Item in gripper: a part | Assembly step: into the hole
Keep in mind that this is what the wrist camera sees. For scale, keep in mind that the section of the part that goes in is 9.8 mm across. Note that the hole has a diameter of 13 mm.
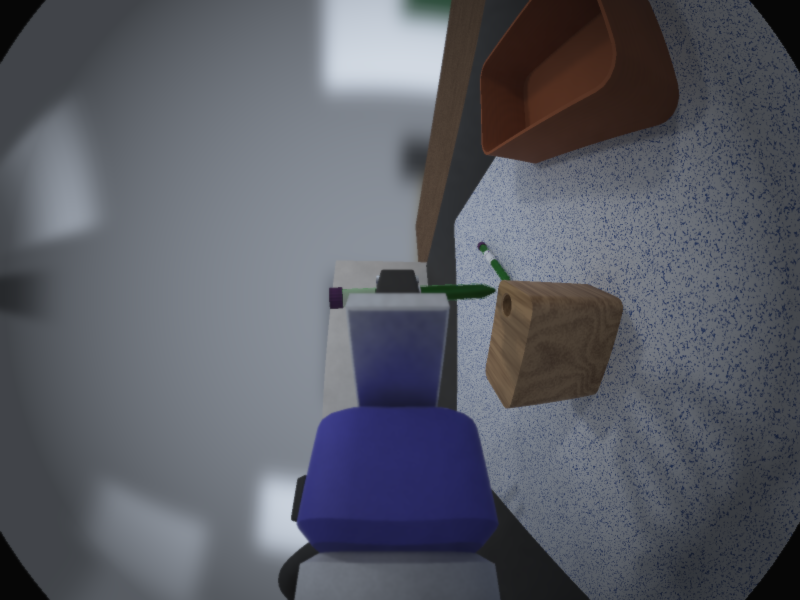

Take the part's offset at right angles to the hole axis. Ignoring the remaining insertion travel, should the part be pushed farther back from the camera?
No.

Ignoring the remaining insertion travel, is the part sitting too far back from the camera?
Yes.

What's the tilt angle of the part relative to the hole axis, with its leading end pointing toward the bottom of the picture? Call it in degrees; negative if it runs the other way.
-3.7

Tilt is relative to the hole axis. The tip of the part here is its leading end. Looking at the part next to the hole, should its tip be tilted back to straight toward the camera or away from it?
Its tip should be tilted back toward the camera.

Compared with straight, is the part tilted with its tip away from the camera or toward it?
It's tilted with its tip away from the camera.
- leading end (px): [495, 290]
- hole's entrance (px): [506, 305]
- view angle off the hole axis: 64.4 deg
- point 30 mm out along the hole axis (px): [458, 304]
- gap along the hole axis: 0 mm
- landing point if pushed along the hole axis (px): [496, 290]
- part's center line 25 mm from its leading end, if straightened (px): [458, 289]
